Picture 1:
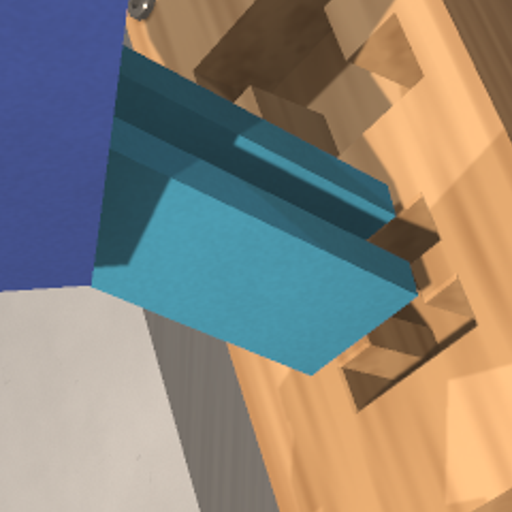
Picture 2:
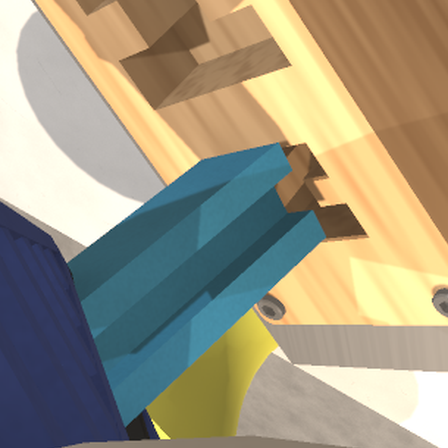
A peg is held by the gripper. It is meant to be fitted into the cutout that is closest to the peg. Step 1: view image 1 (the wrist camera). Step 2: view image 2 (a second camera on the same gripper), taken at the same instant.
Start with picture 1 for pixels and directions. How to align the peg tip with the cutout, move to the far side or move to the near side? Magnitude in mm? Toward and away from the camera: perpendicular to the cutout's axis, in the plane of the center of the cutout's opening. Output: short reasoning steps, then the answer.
Picture 1: leading end at (349, 281), cutout at (387, 304)
Picture 2: leading end at (261, 196), cutout at (290, 197)
Let g be the gap along the axis, d the offset away from picture 1's camera, and s the offset downward in picture 1
s ≈ -1.5 mm
In picture 1 it looks 5.7 mm out along the axis: 0.67 g + 0.74 d = 5.7
In picture 2 it looks -4.1 mm across the axis (right is positive): -0.98 d + 0.2 s = -4.1
Solving: g = 4.2 mm, d = 3.9 mm
=> Near side, 3.9 mm
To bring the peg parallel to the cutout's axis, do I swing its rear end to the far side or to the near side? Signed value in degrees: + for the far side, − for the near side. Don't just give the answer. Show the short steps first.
If it were straight, the peg would be seen about 44° from end-on
It's seen about 51° from end-on
Its rear end leans 51 - 44 = 7° to the far side, so its leading end points to the near side
=> -7
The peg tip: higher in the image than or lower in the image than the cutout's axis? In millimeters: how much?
Higher, 1.5 mm
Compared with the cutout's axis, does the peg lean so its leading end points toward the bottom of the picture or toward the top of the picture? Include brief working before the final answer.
Leading end at (349, 281)
30 mm back along its center line: (172, 199)
If it were straight, that would be at (178, 230)
The difference has a component of 28.7 px toward the top of the picture
At about 8.56 px/mm, that's 28.7 / 8.56 = 3.4 mm
Its rear end leans asin(3.4 / 30) = 7° that way, so its leading end points toward the bottom of the picture
=> Down
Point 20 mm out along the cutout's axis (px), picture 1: (279, 273)
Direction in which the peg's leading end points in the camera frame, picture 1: [0.83, 0.25, 0.50]
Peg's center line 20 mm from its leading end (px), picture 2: (193, 253)
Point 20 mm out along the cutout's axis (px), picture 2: (233, 269)
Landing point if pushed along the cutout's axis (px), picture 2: (272, 182)
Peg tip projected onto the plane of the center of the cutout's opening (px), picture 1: (370, 287)
